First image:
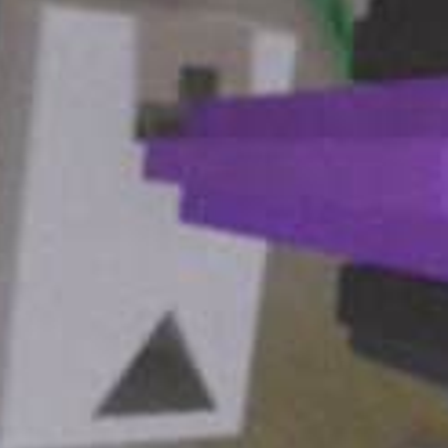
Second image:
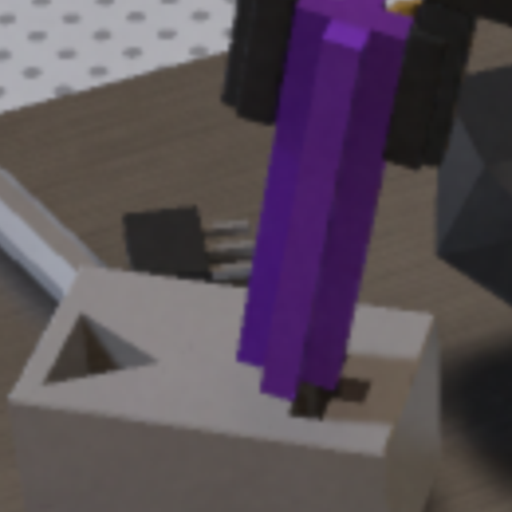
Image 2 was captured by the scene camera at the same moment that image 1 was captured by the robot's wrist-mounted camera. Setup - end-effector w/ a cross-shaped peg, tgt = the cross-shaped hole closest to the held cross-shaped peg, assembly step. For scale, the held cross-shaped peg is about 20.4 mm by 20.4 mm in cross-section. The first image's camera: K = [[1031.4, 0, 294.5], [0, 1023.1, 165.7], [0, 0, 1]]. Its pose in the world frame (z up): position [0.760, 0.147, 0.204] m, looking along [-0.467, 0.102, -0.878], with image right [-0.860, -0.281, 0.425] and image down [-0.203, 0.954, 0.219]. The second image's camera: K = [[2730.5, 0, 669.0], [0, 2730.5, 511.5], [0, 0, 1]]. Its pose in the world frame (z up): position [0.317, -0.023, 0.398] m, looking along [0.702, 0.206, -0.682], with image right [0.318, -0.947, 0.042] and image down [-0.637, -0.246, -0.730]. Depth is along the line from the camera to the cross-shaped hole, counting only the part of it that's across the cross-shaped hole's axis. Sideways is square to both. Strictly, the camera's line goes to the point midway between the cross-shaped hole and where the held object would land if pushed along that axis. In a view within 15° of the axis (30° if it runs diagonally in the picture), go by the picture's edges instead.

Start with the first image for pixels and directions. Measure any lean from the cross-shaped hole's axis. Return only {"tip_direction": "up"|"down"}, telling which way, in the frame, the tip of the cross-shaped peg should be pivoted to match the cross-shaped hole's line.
{"tip_direction": "up"}

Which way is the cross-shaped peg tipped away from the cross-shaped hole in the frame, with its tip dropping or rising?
dropping

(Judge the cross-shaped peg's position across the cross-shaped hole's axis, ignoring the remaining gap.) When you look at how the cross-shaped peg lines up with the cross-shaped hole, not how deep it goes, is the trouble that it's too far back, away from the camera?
Yes

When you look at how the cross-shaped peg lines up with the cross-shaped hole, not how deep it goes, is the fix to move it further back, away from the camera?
No

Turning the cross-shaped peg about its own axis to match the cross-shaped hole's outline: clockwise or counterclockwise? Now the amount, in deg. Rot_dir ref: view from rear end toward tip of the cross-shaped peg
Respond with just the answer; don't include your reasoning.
0°
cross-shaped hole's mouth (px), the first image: (194, 125)
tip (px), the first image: (201, 162)
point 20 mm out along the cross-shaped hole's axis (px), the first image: (238, 149)
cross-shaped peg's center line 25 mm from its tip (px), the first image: (263, 166)
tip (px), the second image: (289, 364)
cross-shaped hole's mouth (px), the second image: (318, 385)
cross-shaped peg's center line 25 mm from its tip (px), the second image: (307, 270)
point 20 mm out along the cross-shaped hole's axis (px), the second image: (313, 306)
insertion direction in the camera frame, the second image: [-0.04, 0.73, 0.68]
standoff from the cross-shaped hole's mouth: 5 mm
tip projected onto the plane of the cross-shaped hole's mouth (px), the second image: (290, 382)
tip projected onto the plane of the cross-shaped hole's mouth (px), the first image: (191, 157)
